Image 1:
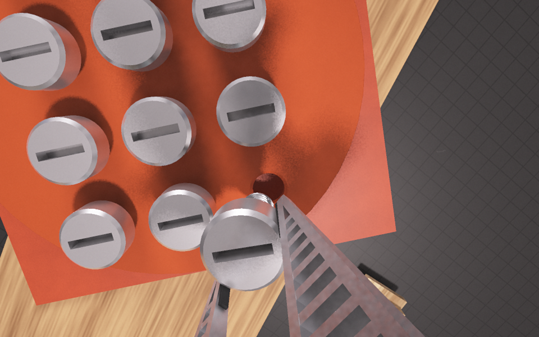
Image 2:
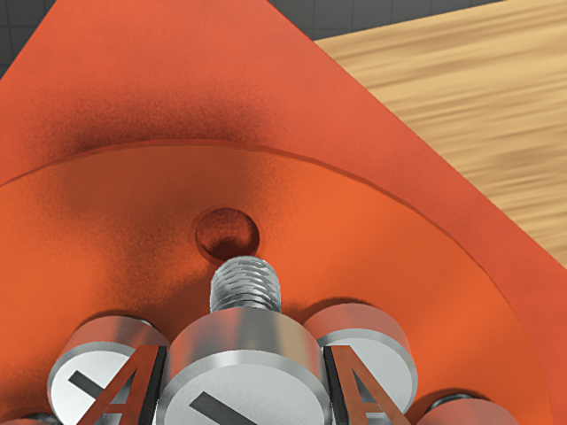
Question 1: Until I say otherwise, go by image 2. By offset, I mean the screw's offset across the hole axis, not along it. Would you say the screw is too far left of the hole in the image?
No
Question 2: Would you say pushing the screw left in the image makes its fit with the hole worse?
No
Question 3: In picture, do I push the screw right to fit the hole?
No
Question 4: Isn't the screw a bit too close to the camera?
No
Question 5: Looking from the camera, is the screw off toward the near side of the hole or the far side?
Far side
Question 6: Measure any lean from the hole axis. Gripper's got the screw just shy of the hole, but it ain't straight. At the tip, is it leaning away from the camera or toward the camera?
Toward
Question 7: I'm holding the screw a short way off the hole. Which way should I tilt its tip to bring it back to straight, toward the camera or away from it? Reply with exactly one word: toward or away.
away
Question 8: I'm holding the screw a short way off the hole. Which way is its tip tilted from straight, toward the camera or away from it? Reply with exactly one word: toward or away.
toward
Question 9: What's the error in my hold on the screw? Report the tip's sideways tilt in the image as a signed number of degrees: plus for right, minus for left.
-5°
